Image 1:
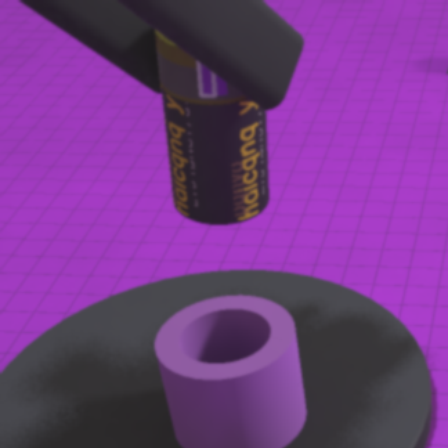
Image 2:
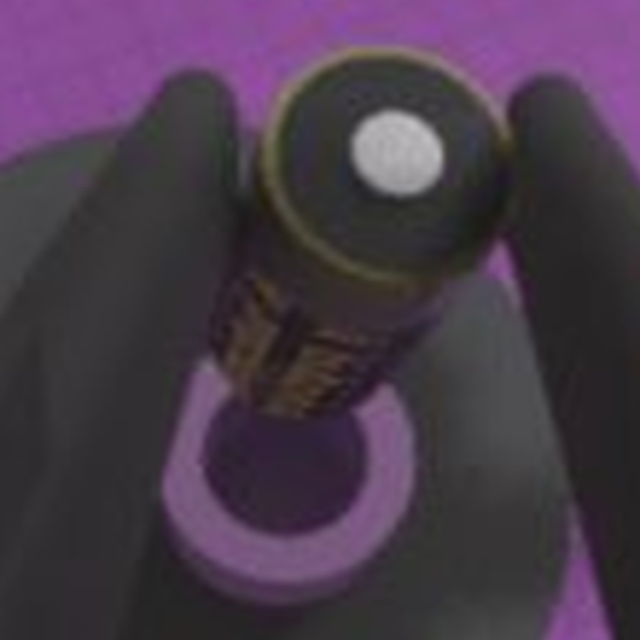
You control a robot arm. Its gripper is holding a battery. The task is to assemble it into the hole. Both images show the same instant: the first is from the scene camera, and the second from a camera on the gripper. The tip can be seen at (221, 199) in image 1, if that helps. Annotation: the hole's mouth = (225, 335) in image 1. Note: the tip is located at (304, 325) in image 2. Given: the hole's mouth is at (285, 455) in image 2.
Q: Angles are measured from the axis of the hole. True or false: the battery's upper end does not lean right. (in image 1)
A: false

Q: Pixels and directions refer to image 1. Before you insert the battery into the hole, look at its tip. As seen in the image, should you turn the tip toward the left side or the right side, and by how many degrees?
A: The right side, 5 degrees

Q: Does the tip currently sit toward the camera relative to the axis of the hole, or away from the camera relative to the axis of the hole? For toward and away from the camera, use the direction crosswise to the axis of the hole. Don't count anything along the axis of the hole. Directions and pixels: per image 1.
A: away

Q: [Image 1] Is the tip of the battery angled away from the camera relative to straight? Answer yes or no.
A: yes
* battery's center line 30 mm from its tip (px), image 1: (214, 100)
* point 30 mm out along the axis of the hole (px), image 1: (209, 248)
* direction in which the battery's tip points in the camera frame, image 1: [-0.07, 0.76, 0.64]
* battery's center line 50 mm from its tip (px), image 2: (395, 159)
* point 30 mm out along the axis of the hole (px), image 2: (297, 406)
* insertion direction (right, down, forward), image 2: [-0.09, 0.54, 0.84]
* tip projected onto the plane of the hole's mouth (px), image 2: (287, 407)
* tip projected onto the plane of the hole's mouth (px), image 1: (242, 321)
